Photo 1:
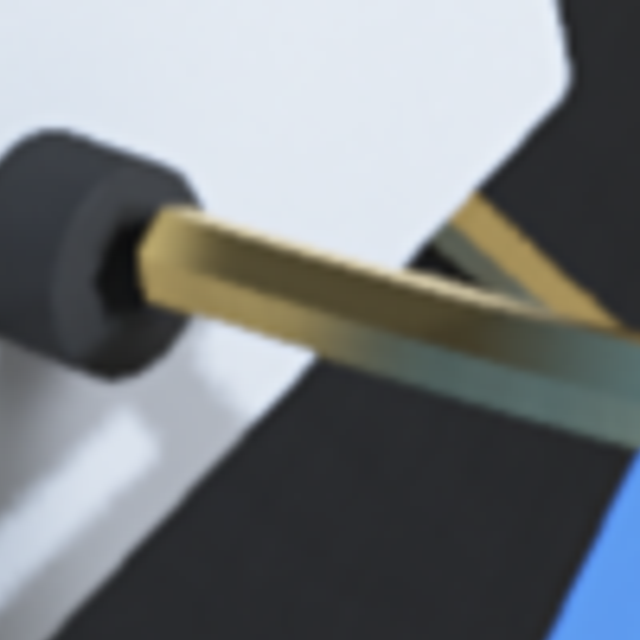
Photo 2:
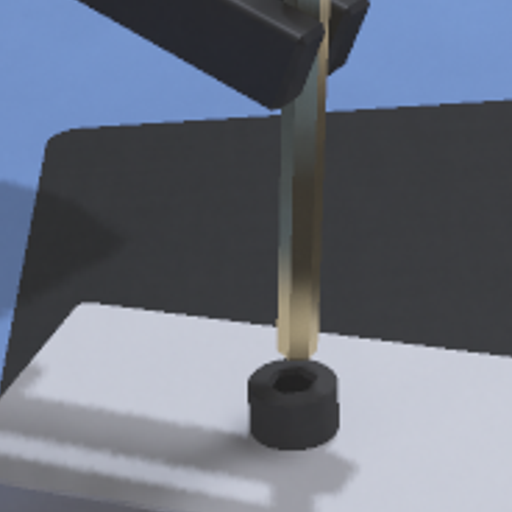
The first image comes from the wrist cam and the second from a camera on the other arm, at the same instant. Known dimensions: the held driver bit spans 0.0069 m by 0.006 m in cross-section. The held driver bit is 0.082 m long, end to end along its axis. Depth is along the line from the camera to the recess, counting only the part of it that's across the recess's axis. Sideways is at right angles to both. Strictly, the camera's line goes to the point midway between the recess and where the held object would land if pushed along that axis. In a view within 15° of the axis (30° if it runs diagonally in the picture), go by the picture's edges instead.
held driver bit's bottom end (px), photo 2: [297, 351]
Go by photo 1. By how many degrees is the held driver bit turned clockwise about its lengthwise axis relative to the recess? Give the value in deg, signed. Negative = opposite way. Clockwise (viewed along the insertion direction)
7
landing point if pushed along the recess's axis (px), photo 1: [124, 236]
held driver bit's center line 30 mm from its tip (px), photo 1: [576, 373]
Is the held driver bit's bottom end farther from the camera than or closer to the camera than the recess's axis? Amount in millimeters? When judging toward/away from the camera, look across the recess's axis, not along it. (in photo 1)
closer, 2.5 mm
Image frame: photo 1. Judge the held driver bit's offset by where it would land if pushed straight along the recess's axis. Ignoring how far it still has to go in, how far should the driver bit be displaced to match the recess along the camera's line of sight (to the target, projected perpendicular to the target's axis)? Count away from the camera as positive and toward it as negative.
+2.5 mm
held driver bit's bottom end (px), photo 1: [165, 252]
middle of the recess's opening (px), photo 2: [292, 380]
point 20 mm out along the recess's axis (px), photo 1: [376, 360]
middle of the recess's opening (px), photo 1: [137, 274]
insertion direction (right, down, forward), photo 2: [0.10, 0.85, 0.52]
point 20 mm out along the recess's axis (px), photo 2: [287, 276]
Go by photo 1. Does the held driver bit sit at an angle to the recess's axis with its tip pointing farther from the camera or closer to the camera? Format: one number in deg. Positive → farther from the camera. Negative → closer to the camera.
-5
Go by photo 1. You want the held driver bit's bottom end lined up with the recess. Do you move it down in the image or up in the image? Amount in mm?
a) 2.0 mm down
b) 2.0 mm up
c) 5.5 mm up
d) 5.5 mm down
a
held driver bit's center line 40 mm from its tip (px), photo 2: [302, 143]
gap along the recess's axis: 3.8 mm
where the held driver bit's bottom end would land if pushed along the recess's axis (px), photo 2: [298, 370]
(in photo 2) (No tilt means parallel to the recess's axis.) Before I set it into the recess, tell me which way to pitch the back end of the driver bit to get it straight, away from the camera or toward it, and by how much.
Away from the camera by 4°
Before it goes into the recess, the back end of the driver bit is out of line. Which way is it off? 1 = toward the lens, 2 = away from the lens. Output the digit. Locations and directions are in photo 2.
1
